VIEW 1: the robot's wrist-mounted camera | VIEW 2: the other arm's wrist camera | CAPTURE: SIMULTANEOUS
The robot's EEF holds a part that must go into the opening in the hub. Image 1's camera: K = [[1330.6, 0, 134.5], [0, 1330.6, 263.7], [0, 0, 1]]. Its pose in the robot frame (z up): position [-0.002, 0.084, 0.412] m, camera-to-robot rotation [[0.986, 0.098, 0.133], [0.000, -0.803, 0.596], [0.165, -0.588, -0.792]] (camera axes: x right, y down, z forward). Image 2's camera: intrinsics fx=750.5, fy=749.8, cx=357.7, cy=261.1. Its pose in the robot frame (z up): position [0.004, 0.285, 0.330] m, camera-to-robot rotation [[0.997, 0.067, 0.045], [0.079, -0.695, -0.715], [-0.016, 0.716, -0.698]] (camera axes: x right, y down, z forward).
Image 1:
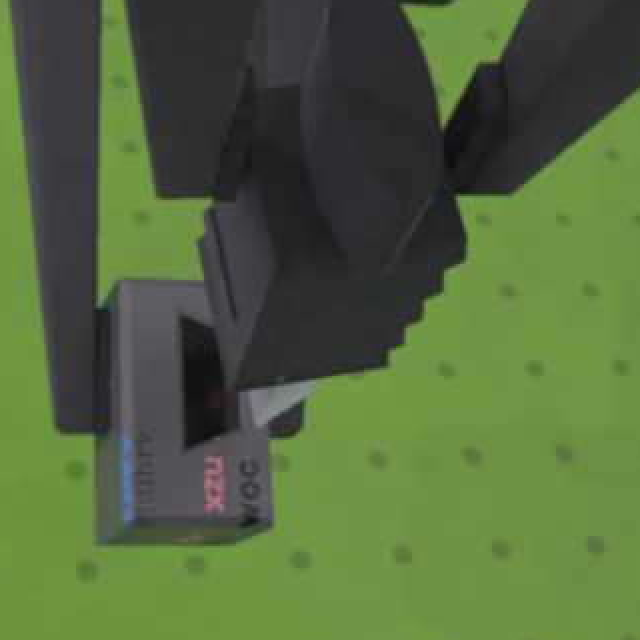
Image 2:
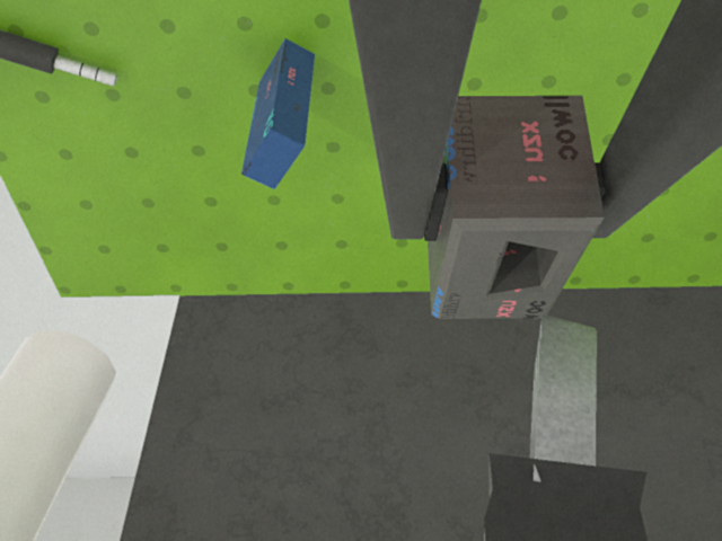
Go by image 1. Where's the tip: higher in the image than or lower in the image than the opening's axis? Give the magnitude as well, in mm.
0.8 mm higher

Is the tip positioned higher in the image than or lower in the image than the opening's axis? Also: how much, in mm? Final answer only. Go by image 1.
0.8 mm higher

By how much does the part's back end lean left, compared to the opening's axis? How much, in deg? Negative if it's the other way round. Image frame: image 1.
+10

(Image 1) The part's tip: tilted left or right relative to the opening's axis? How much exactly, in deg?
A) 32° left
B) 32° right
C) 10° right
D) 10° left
C

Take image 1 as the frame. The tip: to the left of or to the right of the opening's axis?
Right

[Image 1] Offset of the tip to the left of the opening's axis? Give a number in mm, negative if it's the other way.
-5.1

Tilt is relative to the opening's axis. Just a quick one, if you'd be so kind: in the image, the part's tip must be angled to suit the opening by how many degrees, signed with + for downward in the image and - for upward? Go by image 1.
-3°

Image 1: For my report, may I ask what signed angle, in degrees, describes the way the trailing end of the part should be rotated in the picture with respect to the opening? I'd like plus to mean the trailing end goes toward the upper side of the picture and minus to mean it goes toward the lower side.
-3°

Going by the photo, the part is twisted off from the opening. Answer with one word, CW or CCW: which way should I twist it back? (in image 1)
CW
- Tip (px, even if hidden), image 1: [269, 355]
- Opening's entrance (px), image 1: [212, 380]
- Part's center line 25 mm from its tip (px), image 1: [293, 298]
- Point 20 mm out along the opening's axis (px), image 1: [248, 347]
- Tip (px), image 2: [564, 343]
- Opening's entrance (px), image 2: [524, 273]
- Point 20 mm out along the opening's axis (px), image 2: [537, 383]
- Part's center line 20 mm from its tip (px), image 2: [560, 462]
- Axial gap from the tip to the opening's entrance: 13.3 mm
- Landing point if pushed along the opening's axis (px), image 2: [554, 271]
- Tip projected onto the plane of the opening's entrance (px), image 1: [243, 376]
